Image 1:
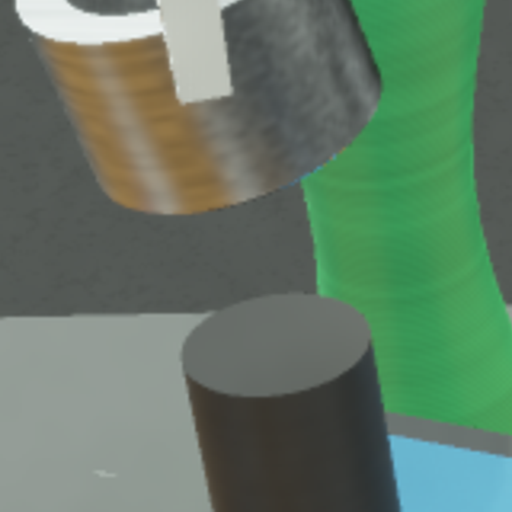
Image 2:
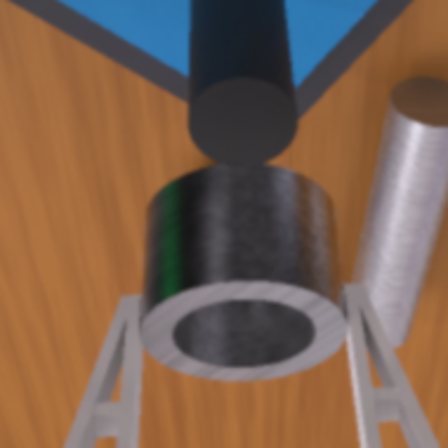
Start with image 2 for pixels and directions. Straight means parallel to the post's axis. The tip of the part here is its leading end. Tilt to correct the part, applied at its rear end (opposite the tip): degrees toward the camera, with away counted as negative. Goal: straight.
11°
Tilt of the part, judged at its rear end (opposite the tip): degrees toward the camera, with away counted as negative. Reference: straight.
-11°
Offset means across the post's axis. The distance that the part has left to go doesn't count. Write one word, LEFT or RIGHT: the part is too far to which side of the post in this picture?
LEFT
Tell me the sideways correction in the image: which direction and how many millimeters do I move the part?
Right, 0.9 mm
